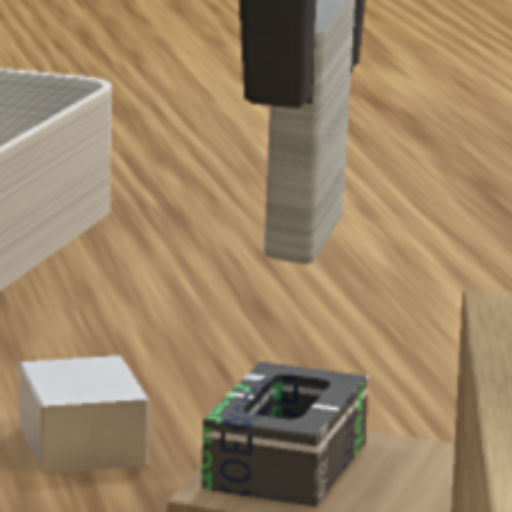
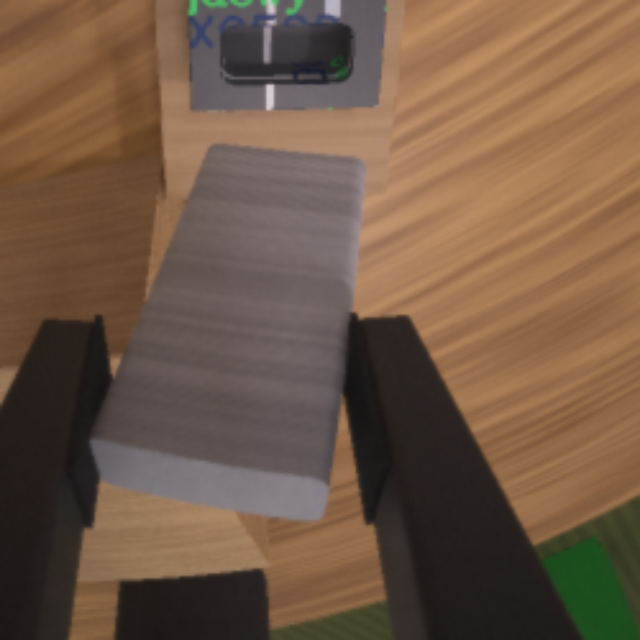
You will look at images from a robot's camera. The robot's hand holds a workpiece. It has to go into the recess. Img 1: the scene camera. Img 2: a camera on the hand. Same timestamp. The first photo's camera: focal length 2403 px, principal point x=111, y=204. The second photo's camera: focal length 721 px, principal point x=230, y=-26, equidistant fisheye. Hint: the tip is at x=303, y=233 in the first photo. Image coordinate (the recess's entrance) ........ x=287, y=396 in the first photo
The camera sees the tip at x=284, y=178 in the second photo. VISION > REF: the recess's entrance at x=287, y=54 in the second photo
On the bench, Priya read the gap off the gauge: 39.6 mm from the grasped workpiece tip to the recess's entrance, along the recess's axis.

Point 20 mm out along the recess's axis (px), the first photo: x=290, y=312
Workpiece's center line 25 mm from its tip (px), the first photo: x=308, y=132
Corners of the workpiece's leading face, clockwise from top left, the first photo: x=296, y=202, x=345, y=211, x=311, y=266, x=260, y=256
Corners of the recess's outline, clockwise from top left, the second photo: x=219, y=24, x=356, y=22, x=352, y=83, x=220, y=85
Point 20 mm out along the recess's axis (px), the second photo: x=296, y=100
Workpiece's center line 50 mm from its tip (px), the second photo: x=215, y=449
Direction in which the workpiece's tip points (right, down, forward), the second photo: [0.21, -0.38, 0.90]
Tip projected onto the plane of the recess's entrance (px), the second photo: x=269, y=70
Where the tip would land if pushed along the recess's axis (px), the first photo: x=298, y=403
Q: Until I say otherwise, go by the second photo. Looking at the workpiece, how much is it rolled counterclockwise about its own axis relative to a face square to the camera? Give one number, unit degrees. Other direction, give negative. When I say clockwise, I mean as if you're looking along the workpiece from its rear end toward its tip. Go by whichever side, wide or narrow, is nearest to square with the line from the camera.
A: 8.6
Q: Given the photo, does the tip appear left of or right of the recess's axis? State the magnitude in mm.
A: Left, 4.2 mm
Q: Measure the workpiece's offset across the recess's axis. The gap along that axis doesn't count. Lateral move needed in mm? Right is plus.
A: 4.2 mm
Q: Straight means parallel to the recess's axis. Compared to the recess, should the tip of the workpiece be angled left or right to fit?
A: Left.
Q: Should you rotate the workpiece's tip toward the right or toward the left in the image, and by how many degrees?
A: Toward the left, 13.3°
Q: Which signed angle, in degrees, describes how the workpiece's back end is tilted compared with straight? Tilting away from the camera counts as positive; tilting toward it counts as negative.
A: +2.3°
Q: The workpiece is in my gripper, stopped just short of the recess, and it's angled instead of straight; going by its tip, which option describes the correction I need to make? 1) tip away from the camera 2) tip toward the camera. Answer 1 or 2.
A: 1
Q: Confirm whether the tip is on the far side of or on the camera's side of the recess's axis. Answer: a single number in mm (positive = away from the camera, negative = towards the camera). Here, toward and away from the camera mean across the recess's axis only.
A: 2.9
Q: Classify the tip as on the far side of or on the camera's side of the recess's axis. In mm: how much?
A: Far side, 2.9 mm
